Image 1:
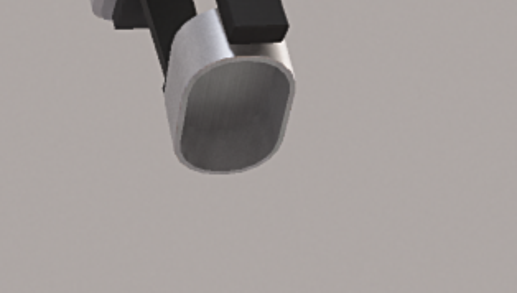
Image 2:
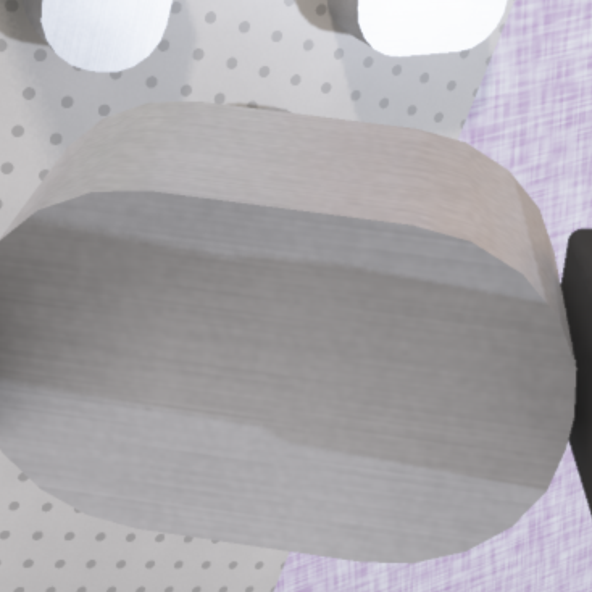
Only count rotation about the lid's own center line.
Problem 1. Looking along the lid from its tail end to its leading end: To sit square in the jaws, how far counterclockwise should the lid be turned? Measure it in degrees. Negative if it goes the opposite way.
4.7
